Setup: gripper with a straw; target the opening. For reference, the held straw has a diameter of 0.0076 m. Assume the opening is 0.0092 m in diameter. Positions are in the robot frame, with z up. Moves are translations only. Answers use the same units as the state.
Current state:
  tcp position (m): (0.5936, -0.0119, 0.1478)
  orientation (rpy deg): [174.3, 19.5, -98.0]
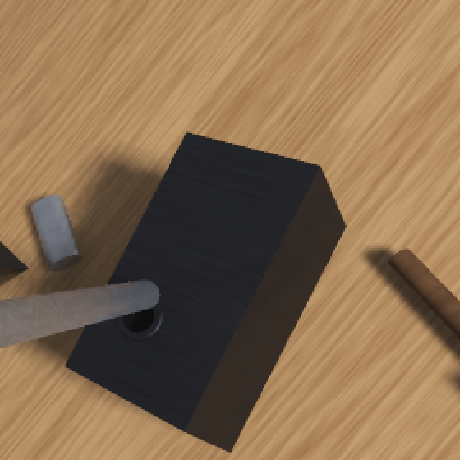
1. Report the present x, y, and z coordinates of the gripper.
(0.5936, -0.0119, 0.1478)

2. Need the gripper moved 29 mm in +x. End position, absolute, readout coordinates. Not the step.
(0.6226, -0.0119, 0.1478)

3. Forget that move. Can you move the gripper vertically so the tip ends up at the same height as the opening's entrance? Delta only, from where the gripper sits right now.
(0.0000, 0.0000, -0.0096)

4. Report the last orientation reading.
[174.3, 19.5, -98.0]
